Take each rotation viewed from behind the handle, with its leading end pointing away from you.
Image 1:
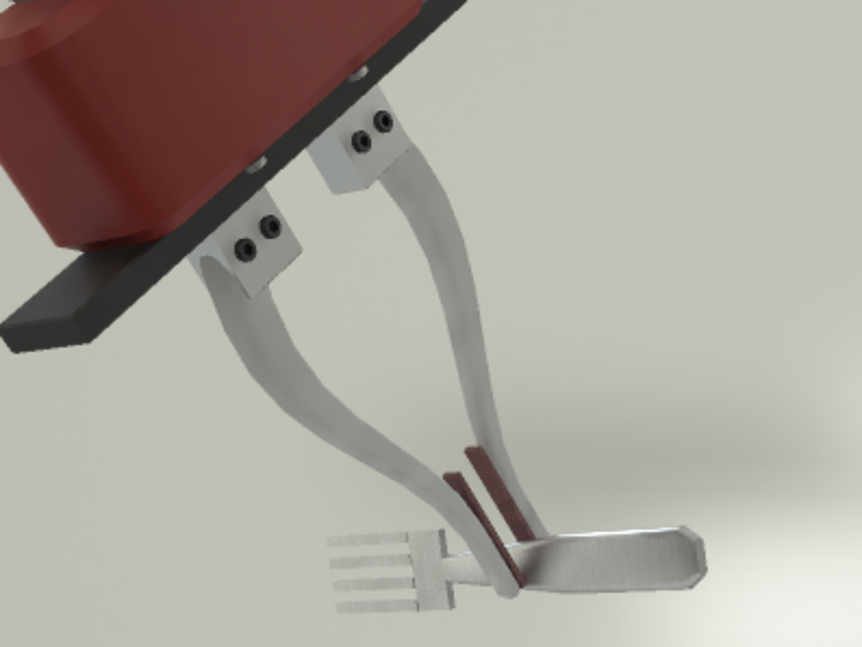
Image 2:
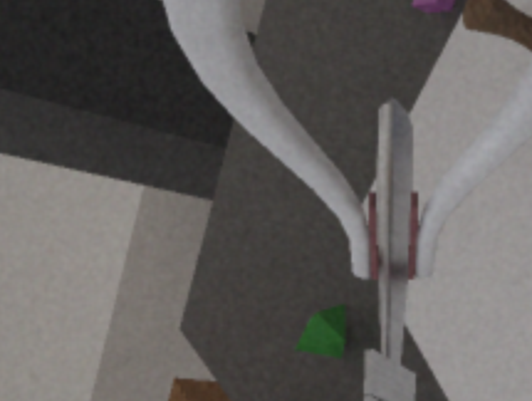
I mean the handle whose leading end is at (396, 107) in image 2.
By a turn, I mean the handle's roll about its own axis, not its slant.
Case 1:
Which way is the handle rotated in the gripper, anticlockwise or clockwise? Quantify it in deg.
anticlockwise, 31.0°

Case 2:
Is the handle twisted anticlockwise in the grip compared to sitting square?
yes
